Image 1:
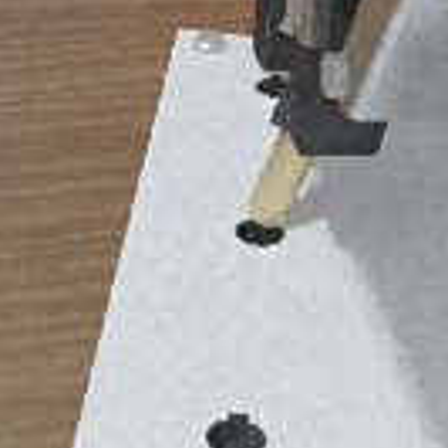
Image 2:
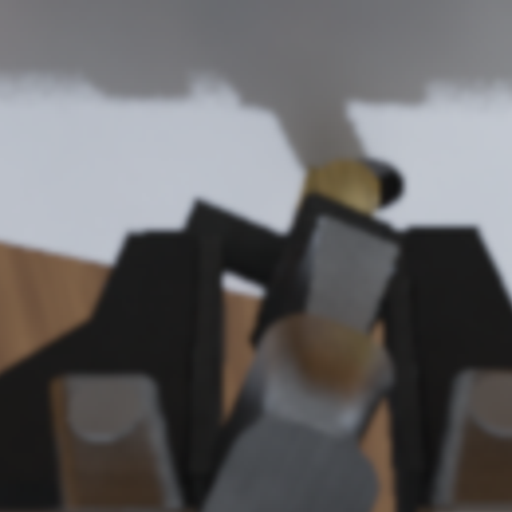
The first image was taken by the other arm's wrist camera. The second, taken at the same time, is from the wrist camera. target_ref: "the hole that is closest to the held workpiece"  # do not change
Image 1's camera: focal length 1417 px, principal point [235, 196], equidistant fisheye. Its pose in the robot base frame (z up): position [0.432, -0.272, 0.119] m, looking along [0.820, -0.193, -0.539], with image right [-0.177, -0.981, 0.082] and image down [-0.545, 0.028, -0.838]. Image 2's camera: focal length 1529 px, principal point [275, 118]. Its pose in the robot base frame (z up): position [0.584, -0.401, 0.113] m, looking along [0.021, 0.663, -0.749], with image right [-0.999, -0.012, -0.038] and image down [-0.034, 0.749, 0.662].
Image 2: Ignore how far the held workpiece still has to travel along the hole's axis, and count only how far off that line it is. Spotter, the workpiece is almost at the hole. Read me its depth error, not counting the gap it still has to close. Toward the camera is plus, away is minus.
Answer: +1 mm
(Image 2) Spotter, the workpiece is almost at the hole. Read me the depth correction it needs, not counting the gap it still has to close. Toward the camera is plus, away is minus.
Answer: -1 mm
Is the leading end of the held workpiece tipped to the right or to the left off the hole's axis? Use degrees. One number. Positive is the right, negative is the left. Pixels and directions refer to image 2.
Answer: 4.6
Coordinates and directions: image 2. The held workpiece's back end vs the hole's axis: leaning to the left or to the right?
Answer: left
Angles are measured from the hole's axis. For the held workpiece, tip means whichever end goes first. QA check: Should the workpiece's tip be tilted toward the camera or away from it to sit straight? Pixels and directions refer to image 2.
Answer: The tip should be tilted 20.2° toward the camera.
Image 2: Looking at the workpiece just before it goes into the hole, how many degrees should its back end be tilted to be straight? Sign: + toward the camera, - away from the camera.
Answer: -20.2°
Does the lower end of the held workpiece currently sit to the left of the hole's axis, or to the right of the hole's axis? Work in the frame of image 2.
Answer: left
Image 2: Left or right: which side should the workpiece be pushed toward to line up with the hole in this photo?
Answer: right
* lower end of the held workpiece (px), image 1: [263, 216]
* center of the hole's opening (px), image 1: [259, 232]
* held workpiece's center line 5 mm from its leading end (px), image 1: [278, 183]
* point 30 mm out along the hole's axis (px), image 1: [283, 20]
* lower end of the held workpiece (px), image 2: [345, 188]
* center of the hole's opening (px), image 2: [367, 185]
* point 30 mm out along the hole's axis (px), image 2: [371, 477]
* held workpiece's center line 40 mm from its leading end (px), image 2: [290, 451]
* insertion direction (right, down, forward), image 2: [0.04, -0.66, 0.75]
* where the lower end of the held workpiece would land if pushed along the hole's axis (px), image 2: [345, 179]
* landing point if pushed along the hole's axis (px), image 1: [262, 223]
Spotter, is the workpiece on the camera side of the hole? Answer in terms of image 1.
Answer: No
